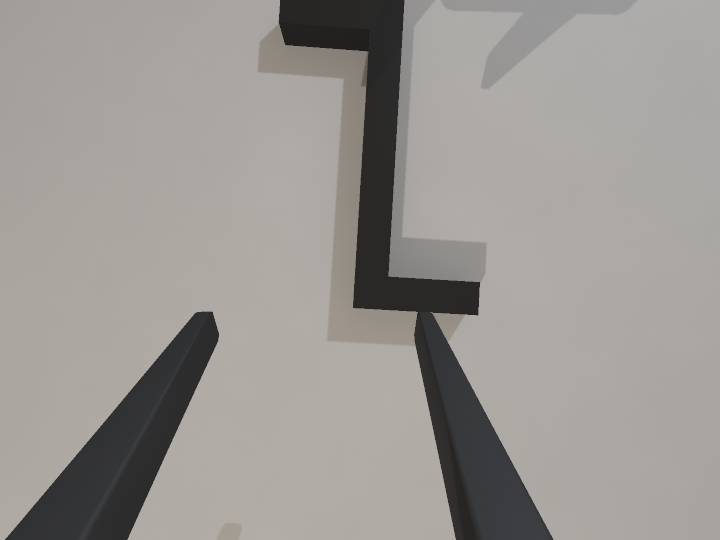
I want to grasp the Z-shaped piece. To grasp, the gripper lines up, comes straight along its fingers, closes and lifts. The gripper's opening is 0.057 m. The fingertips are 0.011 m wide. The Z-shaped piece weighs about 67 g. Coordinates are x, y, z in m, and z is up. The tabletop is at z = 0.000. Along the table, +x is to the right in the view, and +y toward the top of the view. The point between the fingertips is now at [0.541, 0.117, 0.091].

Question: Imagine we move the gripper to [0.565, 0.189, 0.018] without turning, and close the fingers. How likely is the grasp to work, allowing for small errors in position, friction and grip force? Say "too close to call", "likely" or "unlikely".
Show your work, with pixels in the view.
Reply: Open fingertips: [322, 162] and [433, 164]
Their height above the table: 0.018 m
Way in: clear.
The fingers overlap it by 0.003 m from their tips.
Width at the pads: 0.016 m
Once gripped, the pads press on it about 5° from head-on.
Weight: about 67 g
Center of mass: [377, 157]
The pads can hold that.
Answer: likely

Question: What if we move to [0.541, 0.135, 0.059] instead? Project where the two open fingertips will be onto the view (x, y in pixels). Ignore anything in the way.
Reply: [250, 267] and [399, 268]

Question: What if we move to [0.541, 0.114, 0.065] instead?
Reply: [245, 324] and [402, 324]
